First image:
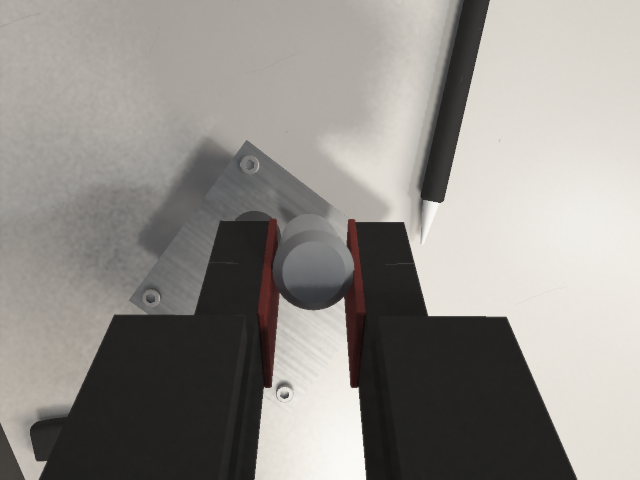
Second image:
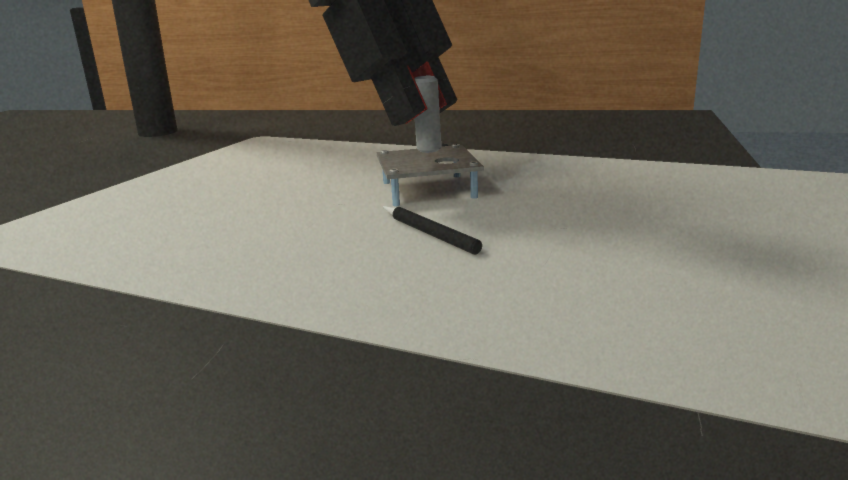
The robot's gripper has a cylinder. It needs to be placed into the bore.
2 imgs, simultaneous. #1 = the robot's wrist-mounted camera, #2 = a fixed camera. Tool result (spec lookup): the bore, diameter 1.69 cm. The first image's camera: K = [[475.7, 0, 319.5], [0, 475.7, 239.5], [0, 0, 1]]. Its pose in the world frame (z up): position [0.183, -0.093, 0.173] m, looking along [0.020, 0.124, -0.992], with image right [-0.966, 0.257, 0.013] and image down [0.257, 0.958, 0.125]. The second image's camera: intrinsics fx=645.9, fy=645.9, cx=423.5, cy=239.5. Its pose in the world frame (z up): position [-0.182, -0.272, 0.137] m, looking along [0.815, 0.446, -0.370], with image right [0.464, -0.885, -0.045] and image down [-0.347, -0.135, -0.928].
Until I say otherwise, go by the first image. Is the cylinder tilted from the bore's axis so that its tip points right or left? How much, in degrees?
2° left

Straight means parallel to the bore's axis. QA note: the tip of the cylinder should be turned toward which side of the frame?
Right

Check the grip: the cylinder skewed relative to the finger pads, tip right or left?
left

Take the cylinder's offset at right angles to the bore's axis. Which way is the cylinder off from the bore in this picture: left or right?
right
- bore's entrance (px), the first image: (254, 237)
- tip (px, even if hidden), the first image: (309, 241)
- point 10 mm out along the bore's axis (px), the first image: (250, 241)
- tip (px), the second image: (429, 150)
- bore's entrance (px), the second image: (446, 160)
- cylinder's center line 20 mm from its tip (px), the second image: (427, 120)
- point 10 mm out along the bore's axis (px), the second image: (446, 146)
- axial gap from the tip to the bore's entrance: 10.9 mm
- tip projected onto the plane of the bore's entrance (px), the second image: (430, 166)
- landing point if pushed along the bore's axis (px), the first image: (309, 236)
